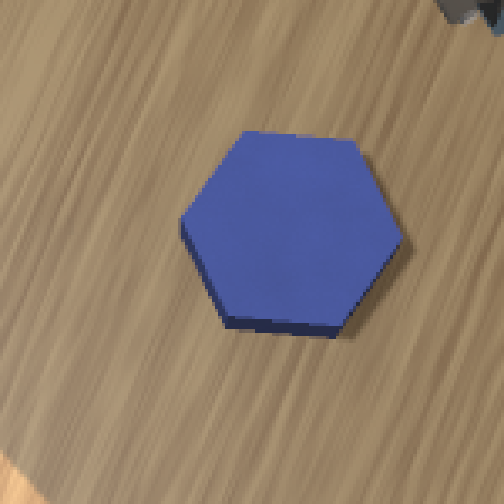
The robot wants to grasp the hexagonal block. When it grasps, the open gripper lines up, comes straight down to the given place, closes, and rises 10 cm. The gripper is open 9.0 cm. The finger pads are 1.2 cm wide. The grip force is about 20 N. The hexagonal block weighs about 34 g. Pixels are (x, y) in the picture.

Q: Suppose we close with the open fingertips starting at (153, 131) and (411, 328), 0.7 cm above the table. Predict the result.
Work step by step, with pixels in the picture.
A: Way in: clear.
The fingers overlap it by 0.9 cm from their tips.
Width at the pads: 5.2 cm
Once gripped, the pads press on it head-on.
Weight: about 34 g
Center of mass: (289, 235), 0.0 cm horizontally from the middle of where it's gripped
The pads can hold that.
Answer: It's held firmly, and lifts cleanly.
